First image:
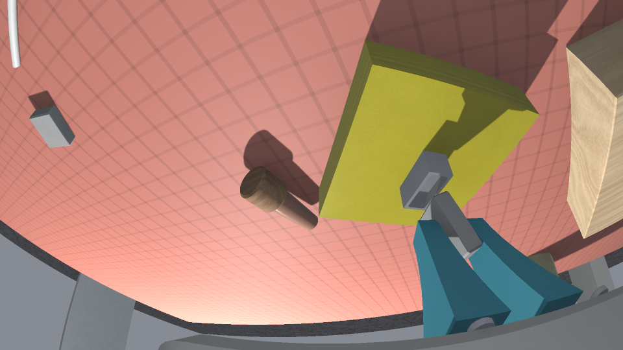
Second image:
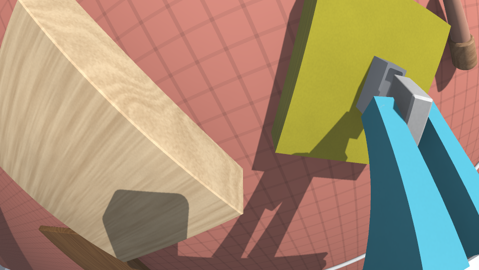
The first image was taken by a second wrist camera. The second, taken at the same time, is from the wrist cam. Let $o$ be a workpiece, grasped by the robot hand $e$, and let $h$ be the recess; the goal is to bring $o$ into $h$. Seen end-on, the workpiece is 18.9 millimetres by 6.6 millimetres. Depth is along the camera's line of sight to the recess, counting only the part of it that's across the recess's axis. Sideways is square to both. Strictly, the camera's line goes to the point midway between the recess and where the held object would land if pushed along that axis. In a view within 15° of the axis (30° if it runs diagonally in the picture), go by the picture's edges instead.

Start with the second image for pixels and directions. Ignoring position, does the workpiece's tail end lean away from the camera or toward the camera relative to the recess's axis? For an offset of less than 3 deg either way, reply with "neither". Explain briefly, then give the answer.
If it were straight, the workpiece would be seen about 44° from end-on
It's seen about 24° from end-on
Its tail end leans 44 - 24 = 20° toward the camera, so its leading end points away from the camera
Answer: Toward
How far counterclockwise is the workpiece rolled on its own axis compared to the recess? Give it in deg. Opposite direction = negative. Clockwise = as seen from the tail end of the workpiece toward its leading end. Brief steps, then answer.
Across its leading end, its midline runs from (389, 124) to (401, 77)
Matched to the recess, that would run from (385, 123) to (405, 78)
So it's rolled about 11° counterclockwise
Answer: 11
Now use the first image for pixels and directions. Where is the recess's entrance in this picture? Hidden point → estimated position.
(427, 192)
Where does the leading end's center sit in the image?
(431, 207)
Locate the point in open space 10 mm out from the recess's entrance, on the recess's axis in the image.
(433, 216)
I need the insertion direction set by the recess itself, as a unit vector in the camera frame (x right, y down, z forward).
[0.02, -0.77, 0.64]
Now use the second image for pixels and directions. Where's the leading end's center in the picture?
(395, 101)
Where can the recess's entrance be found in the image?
(387, 94)
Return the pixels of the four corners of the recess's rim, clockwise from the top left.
(389, 67), (403, 72), (384, 119), (370, 115)
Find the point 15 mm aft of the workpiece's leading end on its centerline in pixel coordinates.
(407, 119)
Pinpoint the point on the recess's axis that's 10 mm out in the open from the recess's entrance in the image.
(402, 106)
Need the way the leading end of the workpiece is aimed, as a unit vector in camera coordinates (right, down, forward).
[0.38, -0.47, 0.80]
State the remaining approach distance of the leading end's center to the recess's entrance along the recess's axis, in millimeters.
6.3 mm
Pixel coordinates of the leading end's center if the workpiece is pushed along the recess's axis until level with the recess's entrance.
(386, 94)
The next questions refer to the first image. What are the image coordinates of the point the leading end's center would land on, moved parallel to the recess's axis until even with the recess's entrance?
(427, 193)
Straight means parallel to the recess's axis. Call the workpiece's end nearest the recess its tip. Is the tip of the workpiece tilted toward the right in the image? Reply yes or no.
no
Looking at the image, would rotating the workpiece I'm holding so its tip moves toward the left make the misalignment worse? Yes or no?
Yes
